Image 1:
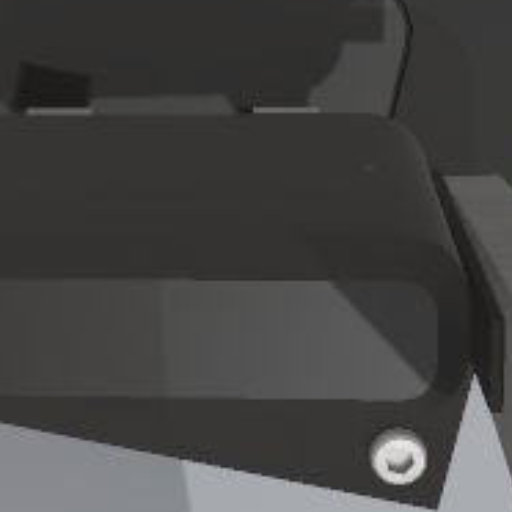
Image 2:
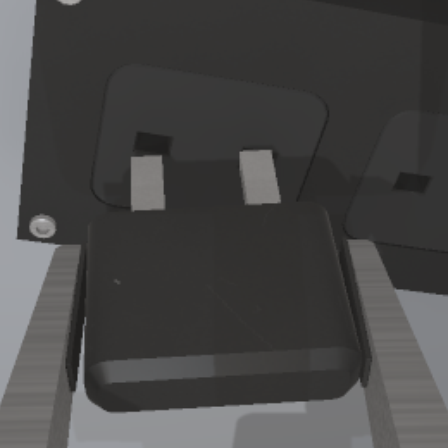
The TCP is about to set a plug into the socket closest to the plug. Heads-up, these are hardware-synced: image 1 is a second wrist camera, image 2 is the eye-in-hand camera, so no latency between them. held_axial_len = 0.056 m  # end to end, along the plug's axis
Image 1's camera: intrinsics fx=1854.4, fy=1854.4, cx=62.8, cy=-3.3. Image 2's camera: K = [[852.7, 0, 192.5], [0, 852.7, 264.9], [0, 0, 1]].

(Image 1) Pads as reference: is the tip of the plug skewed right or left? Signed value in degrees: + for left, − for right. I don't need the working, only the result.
-3
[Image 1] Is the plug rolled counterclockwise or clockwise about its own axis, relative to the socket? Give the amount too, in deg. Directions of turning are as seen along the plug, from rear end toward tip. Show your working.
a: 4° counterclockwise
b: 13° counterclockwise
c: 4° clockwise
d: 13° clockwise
Across its tip, its midline runs from (29, 126) to (318, 126)
Matched to the socket, that would run from (31, 96) to (315, 156)
So it's rolled about 13° counterclockwise
Answer: b
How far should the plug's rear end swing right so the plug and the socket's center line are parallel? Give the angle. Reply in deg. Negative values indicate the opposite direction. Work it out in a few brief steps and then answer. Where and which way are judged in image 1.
Tip at (173, 126)
50 mm back along its center line: (146, 305)
If it were straight, that would be at (173, 343)
The difference has a component of 27.0 px left
At about 13.97 px/mm, that's 27.0 / 13.97 = 1.9 mm
Its rear end leans asin(1.9 / 50) = 2° that way, so its tip points right
Answer: 2
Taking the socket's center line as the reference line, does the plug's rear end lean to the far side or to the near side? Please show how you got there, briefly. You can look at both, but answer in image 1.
If it were straight, the plug would be seen about 18° from end-on
It's seen about 15° from end-on
Its rear end leans 18 - 15 = 3° to the near side, so its tip points to the far side
Answer: Near side
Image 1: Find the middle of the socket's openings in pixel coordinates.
(161, 115)
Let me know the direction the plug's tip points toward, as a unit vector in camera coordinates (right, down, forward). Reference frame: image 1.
[0.10, -0.19, 0.98]
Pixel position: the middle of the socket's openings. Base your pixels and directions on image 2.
(205, 152)
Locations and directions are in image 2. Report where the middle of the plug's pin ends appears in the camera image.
(200, 159)
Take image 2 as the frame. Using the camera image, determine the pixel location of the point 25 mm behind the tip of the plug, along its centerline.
(209, 248)
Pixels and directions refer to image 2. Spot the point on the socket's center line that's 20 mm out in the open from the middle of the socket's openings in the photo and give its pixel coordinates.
(209, 216)
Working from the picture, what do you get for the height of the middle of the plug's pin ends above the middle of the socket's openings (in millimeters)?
2.6
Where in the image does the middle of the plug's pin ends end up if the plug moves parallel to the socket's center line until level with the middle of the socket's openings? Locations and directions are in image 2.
(200, 151)
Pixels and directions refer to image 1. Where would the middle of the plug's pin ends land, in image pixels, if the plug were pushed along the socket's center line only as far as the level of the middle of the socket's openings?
(173, 118)
